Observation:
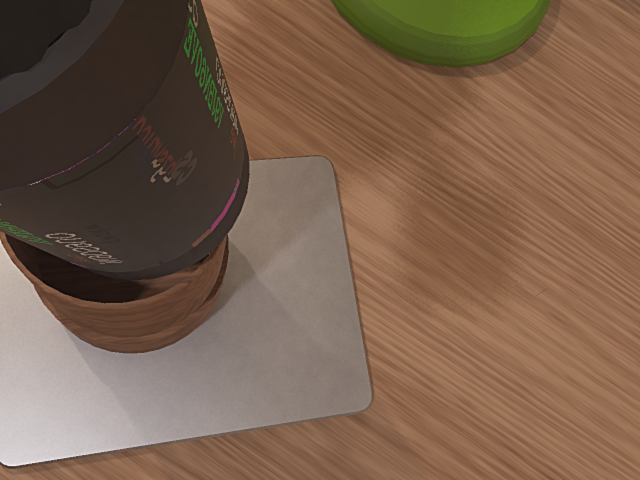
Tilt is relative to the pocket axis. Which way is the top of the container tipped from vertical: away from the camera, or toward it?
toward

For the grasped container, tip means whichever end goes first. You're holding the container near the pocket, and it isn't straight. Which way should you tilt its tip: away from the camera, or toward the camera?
toward

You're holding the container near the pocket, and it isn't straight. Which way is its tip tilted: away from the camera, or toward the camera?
away

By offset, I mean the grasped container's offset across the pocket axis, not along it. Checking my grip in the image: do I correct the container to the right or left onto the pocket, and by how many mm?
Left, 7.9 mm

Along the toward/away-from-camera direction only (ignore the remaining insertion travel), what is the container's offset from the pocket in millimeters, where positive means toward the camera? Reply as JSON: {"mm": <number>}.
{"mm": -2.1}

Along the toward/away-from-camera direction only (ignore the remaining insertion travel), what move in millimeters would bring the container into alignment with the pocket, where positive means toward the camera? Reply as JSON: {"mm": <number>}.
{"mm": 2.1}

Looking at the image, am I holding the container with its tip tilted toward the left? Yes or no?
No

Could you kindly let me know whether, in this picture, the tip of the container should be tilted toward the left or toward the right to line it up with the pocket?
The tip should be tilted toward the left.
